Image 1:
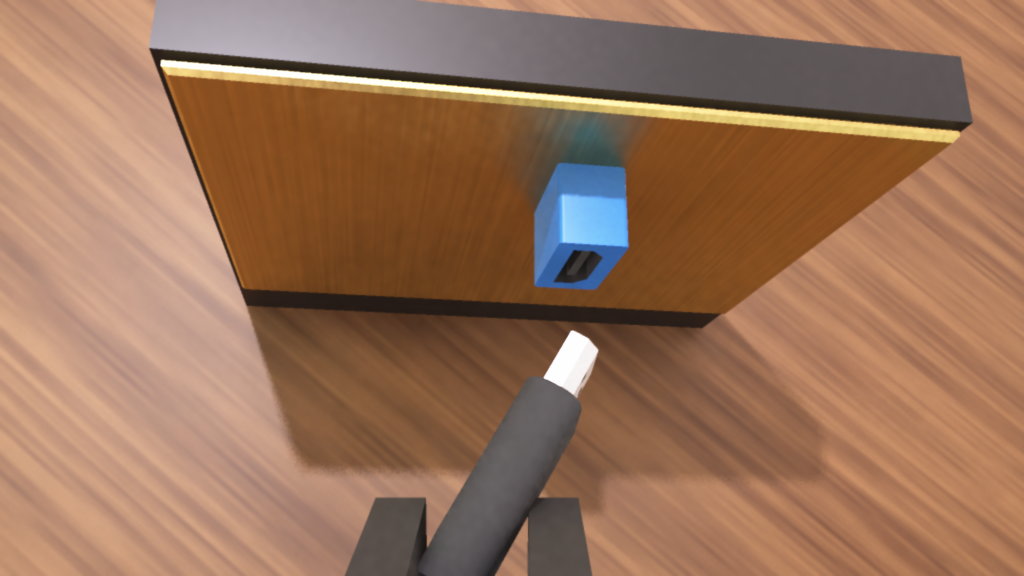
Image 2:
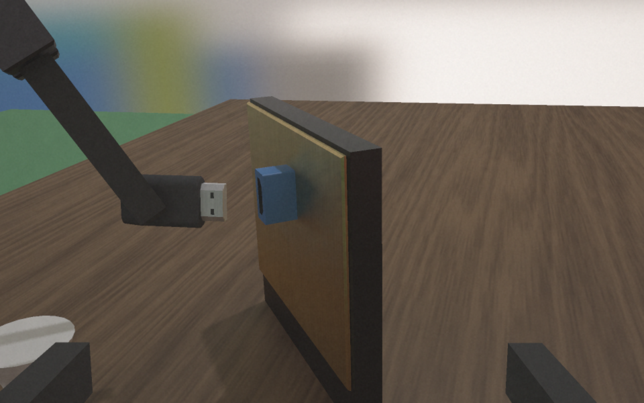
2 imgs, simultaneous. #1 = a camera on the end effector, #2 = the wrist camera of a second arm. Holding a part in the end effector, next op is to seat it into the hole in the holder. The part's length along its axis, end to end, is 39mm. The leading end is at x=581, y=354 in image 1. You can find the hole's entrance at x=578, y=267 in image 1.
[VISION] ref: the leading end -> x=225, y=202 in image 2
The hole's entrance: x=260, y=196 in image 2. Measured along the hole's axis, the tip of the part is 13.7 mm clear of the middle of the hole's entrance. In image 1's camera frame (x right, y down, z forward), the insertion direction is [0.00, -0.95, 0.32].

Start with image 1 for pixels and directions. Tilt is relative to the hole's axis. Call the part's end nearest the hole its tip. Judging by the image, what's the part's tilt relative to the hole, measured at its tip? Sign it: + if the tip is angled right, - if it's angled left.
29°
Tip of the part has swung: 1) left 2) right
2
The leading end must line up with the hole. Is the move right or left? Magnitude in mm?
0 mm
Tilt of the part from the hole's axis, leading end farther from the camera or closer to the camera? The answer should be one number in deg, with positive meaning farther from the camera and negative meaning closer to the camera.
9
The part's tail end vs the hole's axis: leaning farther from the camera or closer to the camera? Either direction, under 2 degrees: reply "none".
closer
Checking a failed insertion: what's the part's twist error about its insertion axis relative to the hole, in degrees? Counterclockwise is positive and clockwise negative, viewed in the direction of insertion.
10°
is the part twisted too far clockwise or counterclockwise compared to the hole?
counterclockwise
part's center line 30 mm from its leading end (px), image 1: x=479, y=531
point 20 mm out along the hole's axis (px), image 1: x=581, y=395
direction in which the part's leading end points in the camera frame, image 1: [0.50, -0.78, 0.38]
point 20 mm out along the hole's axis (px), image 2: x=208, y=205
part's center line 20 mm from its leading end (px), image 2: x=173, y=201
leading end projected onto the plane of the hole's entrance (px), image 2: x=260, y=197
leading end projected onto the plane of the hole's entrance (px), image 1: x=579, y=268
